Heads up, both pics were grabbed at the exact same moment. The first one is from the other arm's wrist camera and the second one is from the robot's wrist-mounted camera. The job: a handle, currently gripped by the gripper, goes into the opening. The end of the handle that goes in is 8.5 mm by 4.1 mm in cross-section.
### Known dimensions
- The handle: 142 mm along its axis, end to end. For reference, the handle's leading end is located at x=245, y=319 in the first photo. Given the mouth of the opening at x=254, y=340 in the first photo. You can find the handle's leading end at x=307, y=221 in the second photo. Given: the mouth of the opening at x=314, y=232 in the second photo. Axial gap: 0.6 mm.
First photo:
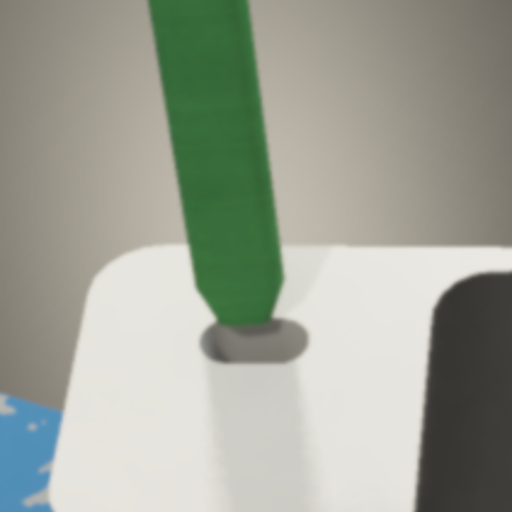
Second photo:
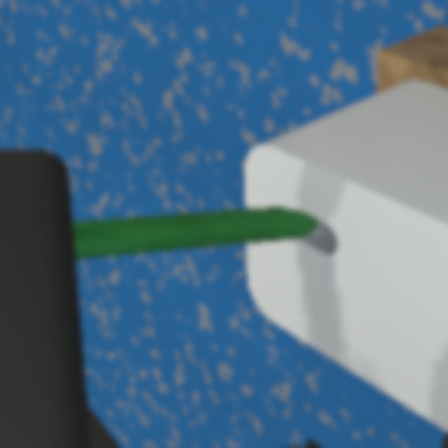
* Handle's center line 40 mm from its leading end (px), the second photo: x=109, y=237
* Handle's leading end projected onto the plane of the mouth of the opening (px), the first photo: x=246, y=323
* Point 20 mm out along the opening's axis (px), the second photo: x=222, y=277
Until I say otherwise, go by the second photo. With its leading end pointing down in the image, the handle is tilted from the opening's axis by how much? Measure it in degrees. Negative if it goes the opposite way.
+15
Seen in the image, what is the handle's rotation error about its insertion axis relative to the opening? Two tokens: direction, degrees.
anticlockwise 4
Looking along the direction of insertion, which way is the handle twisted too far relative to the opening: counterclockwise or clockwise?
counterclockwise
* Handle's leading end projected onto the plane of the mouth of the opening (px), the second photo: x=309, y=219
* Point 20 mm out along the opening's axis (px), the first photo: x=231, y=179
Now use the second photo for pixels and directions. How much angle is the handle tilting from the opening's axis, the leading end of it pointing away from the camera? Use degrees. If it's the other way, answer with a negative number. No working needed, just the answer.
+9
